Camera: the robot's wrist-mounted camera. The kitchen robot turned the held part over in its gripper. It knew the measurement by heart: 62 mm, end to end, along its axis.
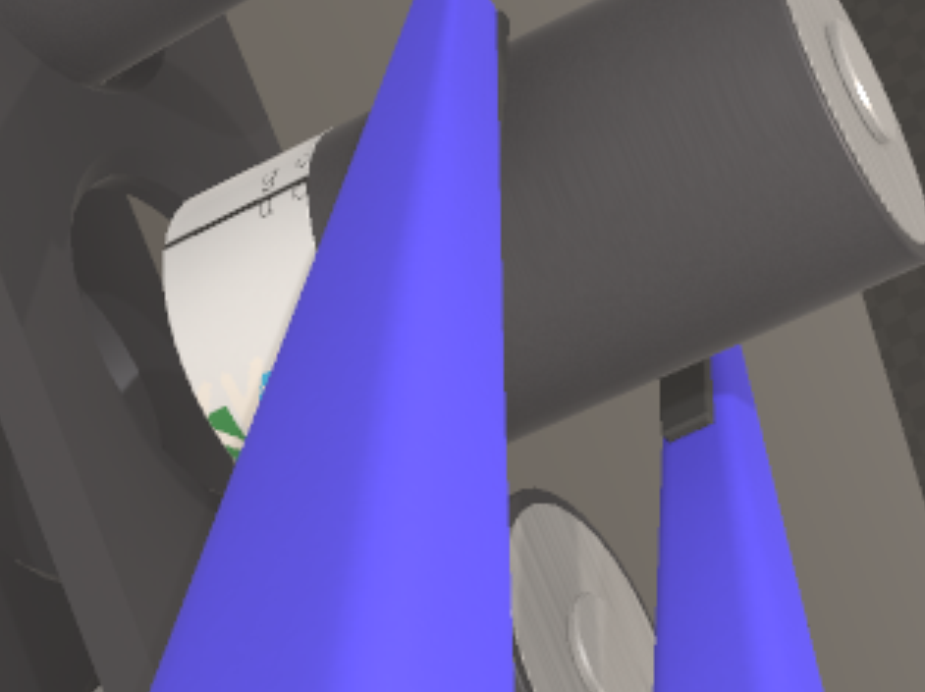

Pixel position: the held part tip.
(268, 355)

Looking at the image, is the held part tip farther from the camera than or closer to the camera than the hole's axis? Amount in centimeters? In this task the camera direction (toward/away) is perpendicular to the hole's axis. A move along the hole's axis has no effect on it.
0.4 cm closer

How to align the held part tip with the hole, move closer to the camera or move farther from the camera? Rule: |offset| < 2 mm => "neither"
farther

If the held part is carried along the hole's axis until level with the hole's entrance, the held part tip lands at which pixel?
(212, 383)

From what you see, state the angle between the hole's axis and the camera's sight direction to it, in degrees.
61

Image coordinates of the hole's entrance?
(204, 323)

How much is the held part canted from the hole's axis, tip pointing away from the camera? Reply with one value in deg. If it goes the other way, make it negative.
-1

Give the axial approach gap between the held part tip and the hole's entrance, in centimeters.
0.7

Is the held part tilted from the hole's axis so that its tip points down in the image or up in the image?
up

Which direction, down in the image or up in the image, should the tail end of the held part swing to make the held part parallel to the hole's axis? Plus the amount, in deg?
2° up

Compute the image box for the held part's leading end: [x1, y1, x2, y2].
[159, 196, 366, 521]

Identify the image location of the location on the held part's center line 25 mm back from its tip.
(496, 250)
